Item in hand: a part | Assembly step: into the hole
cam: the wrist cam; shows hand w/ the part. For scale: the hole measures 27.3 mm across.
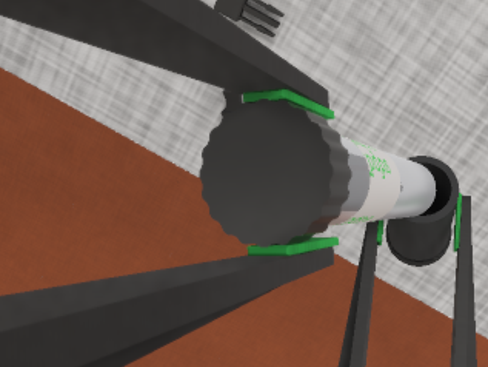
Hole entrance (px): (422, 188)
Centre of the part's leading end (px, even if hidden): (409, 189)
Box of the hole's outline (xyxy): [392, 162, 451, 215]
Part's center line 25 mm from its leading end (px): (394, 187)
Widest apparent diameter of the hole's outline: 59 px
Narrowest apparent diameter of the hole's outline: 53 px
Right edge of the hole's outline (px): (451, 190)
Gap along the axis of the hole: 9.7 mm
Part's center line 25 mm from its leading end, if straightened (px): (410, 162)
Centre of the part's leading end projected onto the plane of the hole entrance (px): (409, 198)
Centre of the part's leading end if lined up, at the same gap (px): (422, 179)
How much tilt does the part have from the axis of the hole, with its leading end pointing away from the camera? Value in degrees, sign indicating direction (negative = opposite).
24
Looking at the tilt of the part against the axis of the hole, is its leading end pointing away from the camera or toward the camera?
Away
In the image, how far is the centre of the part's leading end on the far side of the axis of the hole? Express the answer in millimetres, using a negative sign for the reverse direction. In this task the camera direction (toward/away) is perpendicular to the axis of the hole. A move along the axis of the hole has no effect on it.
-5.4
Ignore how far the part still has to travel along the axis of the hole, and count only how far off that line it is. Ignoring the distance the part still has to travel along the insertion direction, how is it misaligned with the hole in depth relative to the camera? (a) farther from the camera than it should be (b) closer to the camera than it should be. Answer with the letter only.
b
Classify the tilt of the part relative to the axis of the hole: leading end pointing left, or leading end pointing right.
Right
